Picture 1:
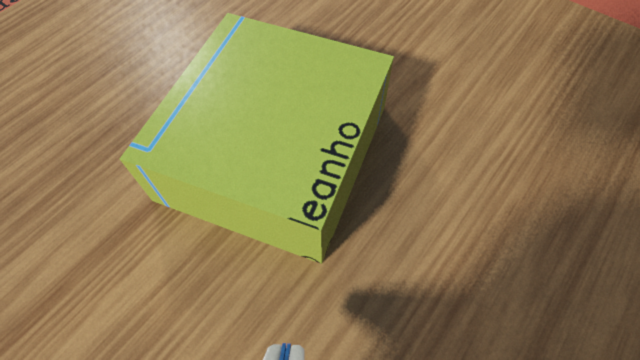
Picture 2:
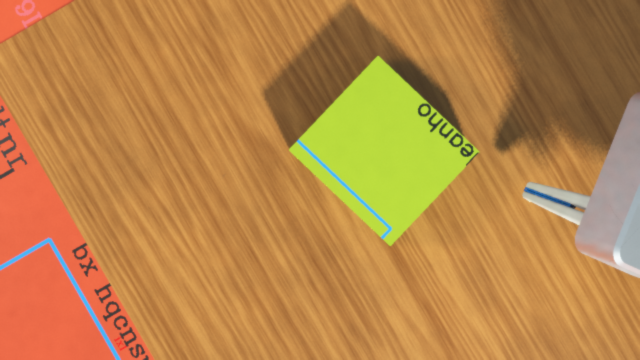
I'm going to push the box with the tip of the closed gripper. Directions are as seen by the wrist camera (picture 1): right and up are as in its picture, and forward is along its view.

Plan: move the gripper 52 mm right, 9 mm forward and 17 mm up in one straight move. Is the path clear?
Yes

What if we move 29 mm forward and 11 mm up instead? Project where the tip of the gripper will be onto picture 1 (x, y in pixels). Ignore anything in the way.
(294, 277)

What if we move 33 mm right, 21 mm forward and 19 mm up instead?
(406, 258)
